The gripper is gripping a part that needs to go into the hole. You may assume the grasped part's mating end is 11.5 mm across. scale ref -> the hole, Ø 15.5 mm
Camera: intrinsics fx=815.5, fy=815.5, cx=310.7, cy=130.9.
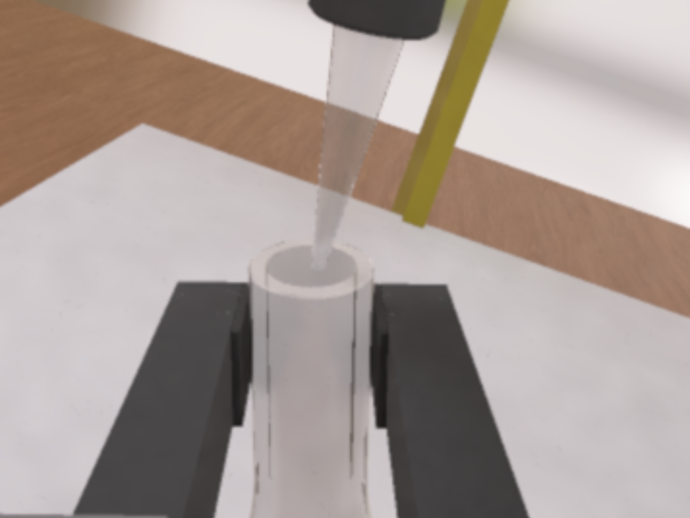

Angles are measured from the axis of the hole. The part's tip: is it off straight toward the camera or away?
Away, by 2.1°.
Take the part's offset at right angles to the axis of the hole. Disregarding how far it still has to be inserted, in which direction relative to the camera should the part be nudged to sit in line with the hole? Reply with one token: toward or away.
away
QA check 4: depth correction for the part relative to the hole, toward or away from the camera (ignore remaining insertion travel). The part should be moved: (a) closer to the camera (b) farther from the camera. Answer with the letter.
b
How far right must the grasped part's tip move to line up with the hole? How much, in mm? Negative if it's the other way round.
-1
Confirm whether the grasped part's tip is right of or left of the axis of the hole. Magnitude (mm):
right, 1 mm
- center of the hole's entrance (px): (311, 265)
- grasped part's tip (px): (317, 267)
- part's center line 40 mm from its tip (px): (367, 39)
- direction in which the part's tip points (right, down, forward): [-0.19, 0.92, 0.34]
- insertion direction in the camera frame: [0.00, 0.95, 0.31]
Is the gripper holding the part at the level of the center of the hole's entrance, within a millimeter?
yes
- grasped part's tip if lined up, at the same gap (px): (311, 263)
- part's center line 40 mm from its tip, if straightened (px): (318, 32)
